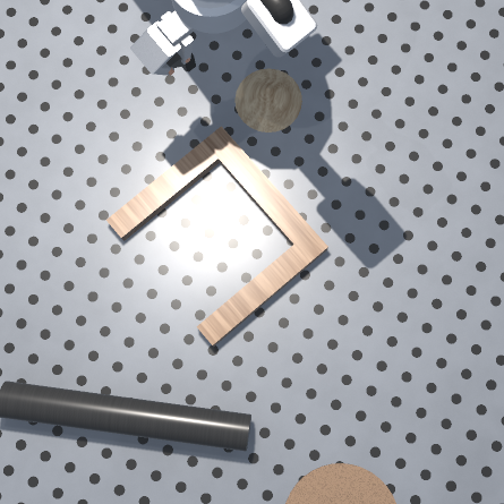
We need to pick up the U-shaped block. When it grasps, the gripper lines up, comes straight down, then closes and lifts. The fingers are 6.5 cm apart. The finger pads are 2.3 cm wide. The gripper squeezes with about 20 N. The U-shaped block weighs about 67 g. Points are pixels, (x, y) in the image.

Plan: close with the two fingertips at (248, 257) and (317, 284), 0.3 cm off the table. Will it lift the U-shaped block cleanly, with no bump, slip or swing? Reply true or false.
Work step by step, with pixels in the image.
Way in: clear.
The fingers overlap it by 1.1 cm from their tips.
Width at the pads: 3.5 cm
Once gripped, the pads press on it head-on.
Weight: about 67 g
Center of mass: (231, 223), 6.2 cm horizontally from the middle of where it's gripped
The pads can hold that.
Answer: true
